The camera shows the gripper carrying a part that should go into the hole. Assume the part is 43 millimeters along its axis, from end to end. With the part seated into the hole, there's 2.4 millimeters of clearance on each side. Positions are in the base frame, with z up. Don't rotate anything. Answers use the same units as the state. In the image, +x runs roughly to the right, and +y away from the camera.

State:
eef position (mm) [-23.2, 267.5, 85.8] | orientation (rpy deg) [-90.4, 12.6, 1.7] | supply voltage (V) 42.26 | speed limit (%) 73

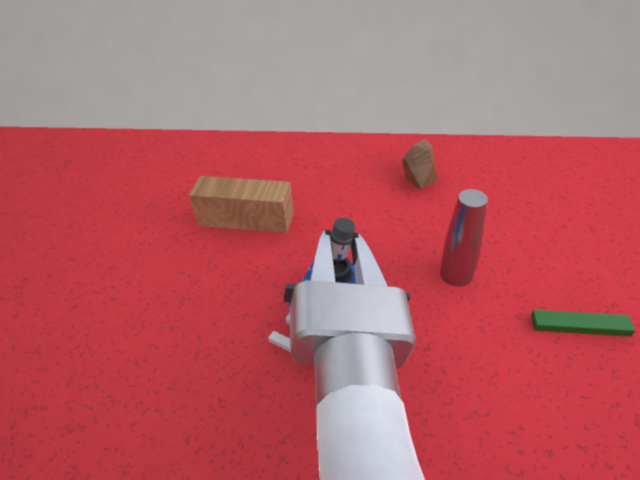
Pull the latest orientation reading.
[-90.4, 12.6, 1.7]

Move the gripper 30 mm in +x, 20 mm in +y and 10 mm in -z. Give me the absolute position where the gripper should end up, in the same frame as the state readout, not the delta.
[6.8, 287.5, 75.8]
